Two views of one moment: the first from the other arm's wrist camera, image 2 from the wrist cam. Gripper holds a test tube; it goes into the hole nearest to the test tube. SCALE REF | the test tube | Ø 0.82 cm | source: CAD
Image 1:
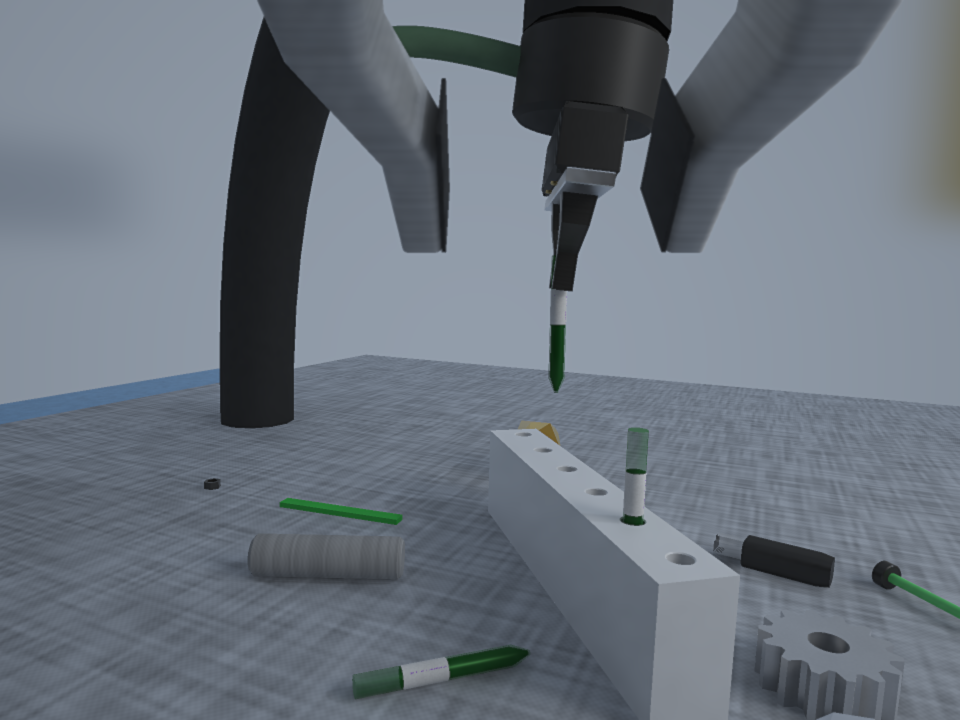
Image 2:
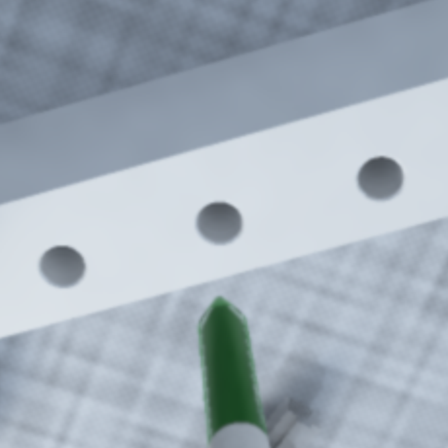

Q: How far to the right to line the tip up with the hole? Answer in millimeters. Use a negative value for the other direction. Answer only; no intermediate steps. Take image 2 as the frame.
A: -0.9

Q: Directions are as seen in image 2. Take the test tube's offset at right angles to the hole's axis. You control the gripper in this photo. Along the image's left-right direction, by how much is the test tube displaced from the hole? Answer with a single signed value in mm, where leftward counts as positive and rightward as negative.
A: -0.9 mm

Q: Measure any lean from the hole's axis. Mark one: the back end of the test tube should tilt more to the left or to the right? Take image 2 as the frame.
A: left

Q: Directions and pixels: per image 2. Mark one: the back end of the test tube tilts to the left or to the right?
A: right

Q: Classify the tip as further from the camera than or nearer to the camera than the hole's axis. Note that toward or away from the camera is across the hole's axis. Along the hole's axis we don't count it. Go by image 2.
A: nearer

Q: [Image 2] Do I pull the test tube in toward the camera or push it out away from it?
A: Push it out away from the camera, 7.1 mm.
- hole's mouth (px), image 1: x=566, y=468
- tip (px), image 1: x=556, y=392
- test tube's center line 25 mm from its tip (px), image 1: x=557, y=343
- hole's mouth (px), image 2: x=219, y=223
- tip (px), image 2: x=219, y=301
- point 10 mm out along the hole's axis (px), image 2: x=218, y=247
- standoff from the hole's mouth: 39.2 mm
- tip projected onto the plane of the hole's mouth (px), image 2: x=225, y=193
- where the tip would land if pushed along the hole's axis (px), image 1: x=552, y=467
